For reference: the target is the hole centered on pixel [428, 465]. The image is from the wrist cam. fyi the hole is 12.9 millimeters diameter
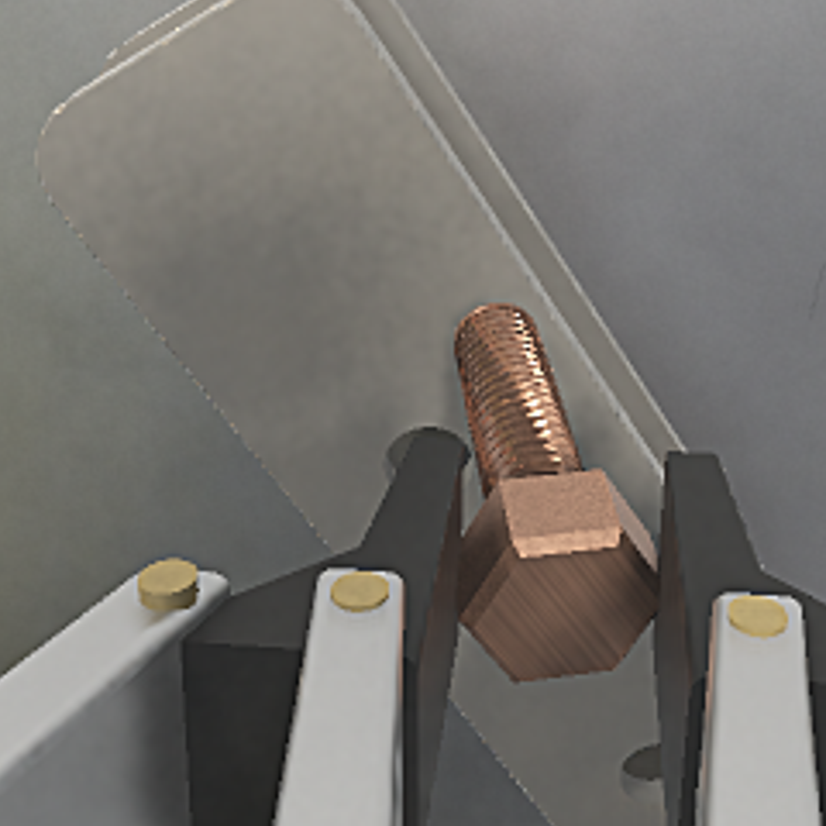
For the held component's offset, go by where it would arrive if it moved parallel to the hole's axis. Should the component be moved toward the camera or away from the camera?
away from the camera

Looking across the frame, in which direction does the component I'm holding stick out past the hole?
To the right.

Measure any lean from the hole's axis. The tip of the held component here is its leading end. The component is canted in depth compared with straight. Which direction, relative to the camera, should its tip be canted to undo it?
Away from the camera

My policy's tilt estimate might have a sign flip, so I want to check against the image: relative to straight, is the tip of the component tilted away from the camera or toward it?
The tip is tilted toward the camera.

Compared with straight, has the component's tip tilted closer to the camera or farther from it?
Closer to the camera.

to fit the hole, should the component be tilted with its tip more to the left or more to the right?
right
